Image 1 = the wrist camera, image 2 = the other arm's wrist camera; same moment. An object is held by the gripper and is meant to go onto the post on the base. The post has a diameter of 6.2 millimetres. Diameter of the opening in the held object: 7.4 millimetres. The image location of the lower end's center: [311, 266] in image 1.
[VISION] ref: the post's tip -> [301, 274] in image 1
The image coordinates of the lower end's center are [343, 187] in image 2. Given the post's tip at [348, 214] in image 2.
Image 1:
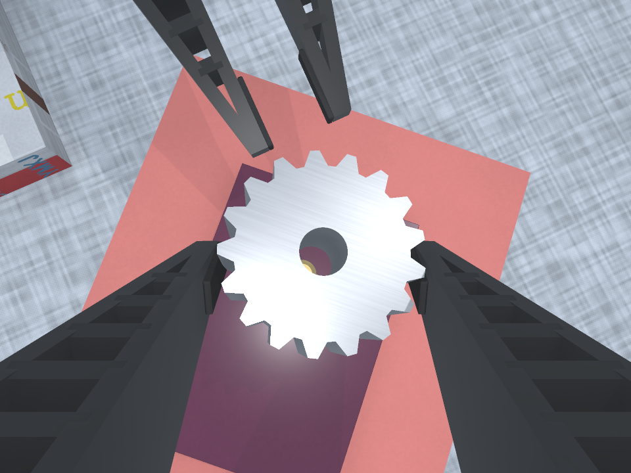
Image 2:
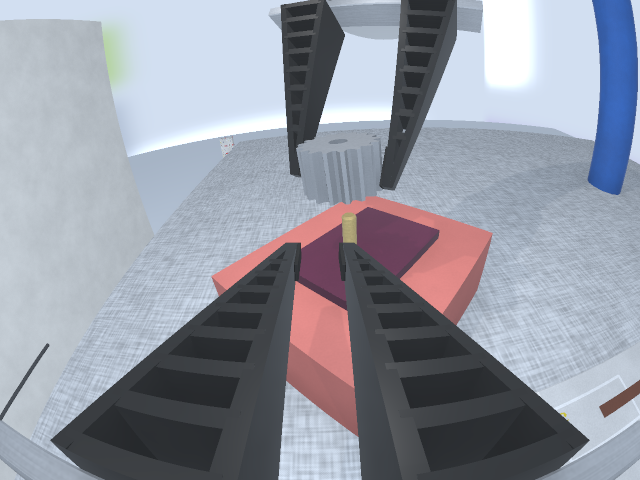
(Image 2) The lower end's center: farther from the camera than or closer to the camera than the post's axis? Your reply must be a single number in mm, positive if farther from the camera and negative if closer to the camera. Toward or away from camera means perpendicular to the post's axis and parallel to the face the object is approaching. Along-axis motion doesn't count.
0.2
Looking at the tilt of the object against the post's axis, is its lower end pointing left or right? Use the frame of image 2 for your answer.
right
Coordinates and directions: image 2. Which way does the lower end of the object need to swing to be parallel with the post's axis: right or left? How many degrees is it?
left, 3°
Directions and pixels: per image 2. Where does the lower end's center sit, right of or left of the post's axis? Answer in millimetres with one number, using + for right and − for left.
-1.5
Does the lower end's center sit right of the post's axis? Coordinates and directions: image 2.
no
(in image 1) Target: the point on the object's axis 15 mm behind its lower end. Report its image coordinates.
[320, 255]
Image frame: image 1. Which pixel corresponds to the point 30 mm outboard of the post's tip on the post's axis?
[306, 257]
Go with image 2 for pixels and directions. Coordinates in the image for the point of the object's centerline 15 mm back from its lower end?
[339, 152]
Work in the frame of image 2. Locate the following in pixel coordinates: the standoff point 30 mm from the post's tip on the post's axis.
[345, 145]
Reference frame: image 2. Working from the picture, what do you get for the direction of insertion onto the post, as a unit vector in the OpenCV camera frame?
[0.09, 0.84, 0.53]
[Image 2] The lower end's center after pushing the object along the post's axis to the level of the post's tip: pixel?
[345, 214]
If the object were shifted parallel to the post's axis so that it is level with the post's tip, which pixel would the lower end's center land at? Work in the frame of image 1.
[308, 272]
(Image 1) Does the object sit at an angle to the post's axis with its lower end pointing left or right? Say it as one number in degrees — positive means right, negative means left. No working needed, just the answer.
-3
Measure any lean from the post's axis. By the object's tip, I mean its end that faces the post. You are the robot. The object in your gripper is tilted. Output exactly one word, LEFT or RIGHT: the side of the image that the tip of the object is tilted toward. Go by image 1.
LEFT
